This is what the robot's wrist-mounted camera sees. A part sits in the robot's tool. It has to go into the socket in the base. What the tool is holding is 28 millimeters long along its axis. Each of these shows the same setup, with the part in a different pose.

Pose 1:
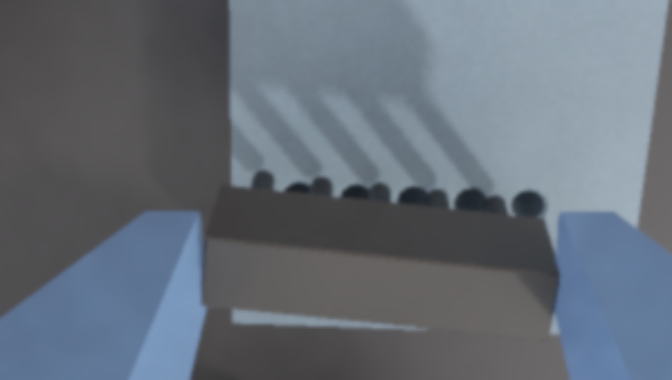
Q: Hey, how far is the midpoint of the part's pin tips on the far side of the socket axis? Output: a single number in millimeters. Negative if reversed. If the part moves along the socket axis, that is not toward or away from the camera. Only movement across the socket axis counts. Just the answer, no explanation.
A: -2.4

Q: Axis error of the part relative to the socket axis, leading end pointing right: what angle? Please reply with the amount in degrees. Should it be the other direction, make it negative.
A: 0

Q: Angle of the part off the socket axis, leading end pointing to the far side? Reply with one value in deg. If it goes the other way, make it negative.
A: 0

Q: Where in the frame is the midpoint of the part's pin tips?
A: [379, 192]

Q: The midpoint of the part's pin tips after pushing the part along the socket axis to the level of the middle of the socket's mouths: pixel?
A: [379, 188]

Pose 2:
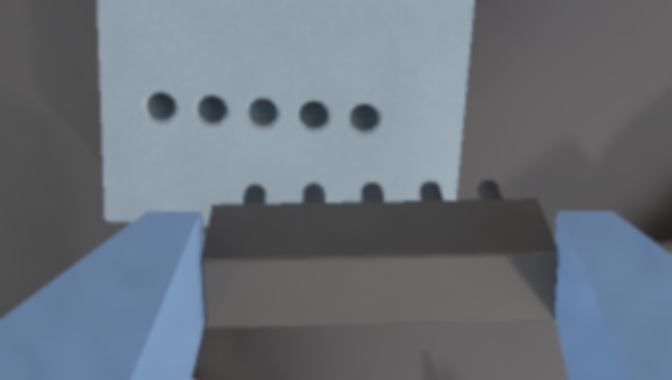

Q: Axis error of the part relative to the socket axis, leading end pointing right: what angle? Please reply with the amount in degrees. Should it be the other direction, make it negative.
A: -3

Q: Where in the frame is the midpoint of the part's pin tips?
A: [372, 192]

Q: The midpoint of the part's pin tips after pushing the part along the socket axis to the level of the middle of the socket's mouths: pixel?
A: [373, 125]

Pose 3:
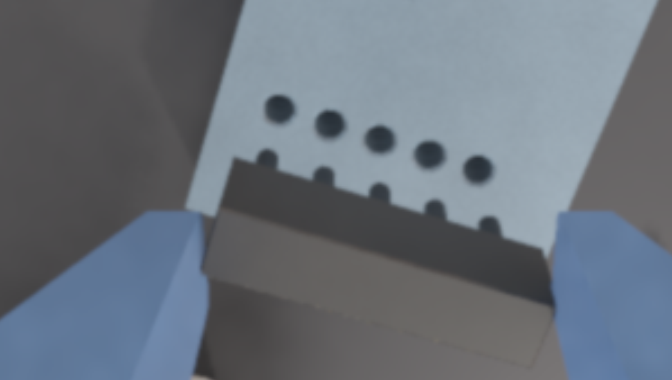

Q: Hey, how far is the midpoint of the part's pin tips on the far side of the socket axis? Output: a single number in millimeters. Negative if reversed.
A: +0.1

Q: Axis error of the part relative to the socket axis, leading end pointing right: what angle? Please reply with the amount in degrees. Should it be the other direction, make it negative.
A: 0

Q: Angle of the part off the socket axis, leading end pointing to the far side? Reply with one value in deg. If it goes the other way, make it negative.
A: 0

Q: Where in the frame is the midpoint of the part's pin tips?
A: [379, 192]

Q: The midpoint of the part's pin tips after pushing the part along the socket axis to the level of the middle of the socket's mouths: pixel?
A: [379, 141]

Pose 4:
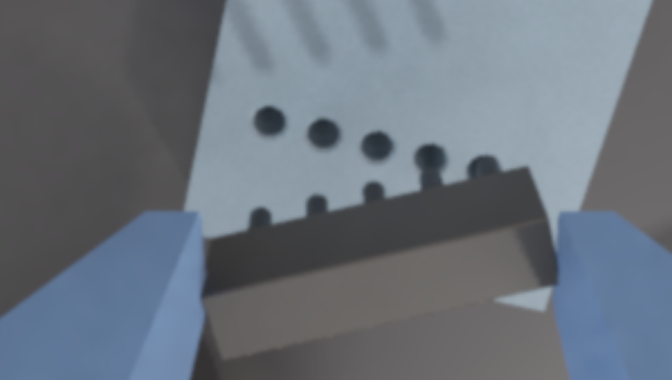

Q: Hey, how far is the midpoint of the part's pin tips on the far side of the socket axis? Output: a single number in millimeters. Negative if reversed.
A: +2.1

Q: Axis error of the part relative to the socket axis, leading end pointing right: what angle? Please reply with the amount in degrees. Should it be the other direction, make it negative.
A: -2

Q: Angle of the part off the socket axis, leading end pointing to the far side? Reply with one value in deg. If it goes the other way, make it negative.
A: -1

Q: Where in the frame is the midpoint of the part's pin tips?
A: [373, 191]

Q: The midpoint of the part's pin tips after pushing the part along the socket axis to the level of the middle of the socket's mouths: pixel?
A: [373, 160]

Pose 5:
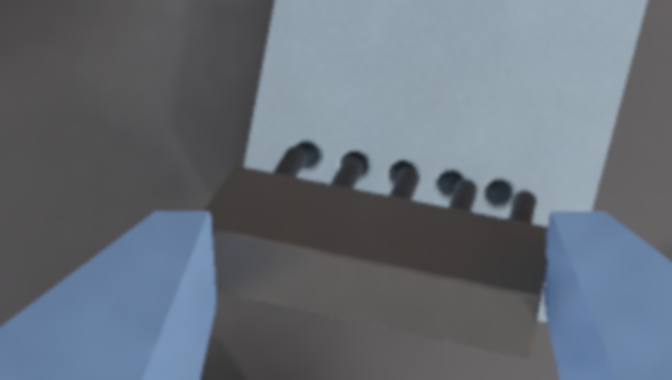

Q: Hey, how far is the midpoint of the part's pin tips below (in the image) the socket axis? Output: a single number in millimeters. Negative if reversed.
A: -7.4

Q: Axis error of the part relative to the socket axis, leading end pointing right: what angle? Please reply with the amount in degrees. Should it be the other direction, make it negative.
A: +15

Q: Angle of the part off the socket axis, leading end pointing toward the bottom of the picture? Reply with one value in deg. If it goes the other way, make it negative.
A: -14

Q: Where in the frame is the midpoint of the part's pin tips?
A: [408, 177]

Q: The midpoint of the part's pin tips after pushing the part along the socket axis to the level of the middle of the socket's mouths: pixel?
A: [399, 130]

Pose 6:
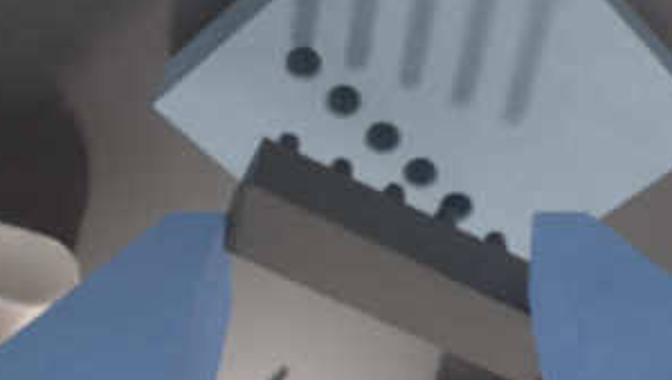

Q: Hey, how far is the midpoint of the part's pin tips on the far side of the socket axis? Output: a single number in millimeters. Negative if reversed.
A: +4.0

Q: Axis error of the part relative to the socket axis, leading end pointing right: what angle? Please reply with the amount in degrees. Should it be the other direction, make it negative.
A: -1

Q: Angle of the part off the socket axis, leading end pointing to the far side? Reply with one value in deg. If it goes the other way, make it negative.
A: +10

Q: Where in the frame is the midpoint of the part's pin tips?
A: [393, 192]

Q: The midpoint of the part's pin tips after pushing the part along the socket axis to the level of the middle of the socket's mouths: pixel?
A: [393, 161]
